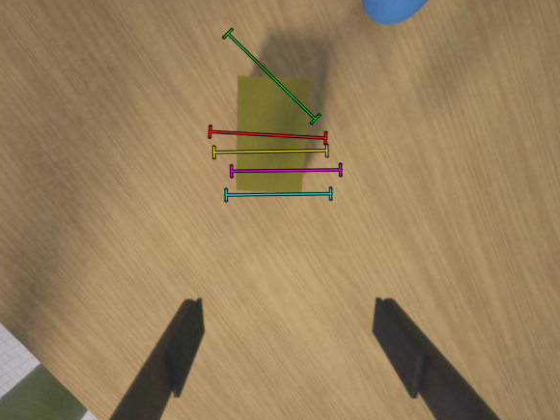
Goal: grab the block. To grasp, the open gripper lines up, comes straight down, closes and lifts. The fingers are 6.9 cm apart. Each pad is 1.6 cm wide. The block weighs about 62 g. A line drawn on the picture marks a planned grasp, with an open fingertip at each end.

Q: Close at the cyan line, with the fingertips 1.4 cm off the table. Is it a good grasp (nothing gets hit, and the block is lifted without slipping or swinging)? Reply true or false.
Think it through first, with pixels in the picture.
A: Open fingertips: (226, 195) and (330, 193)
Way in: clear.
The fingers overlap it by 1.5 cm from their tips.
Width at the pads: 3.8 cm
Once gripped, the pads press on it head-on.
Weight: about 62 g
Center of mass: (271, 140), 3.0 cm horizontally from the middle of where it's gripped
The pads can hold that.
Answer: true
